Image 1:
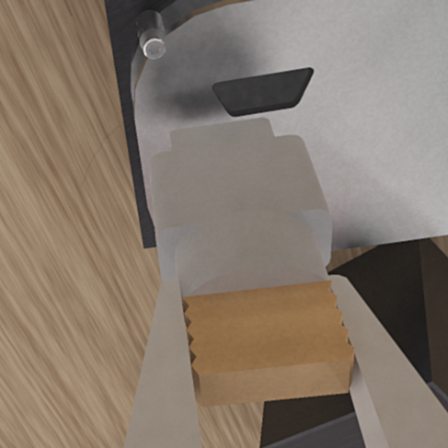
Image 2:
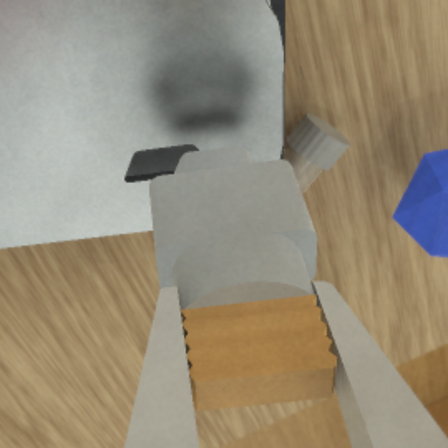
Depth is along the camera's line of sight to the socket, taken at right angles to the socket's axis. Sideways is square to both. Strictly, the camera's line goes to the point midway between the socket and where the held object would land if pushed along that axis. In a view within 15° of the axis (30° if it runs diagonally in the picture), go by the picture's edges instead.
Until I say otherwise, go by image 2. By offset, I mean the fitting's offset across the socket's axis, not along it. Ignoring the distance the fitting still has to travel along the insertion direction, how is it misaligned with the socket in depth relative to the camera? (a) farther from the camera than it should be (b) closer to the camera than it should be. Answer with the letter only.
b
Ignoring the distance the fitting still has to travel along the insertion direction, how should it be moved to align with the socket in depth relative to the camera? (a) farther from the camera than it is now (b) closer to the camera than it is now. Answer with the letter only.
a
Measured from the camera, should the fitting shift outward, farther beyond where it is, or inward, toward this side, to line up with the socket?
Outward
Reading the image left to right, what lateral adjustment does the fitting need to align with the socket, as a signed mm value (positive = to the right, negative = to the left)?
-10.0 mm
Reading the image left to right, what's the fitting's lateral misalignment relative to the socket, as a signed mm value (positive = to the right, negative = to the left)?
+10.0 mm
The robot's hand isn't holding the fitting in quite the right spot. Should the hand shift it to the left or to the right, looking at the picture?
It should shift it to the left.
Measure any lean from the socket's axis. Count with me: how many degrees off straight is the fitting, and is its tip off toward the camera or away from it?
1.8 degrees, away from the camera.
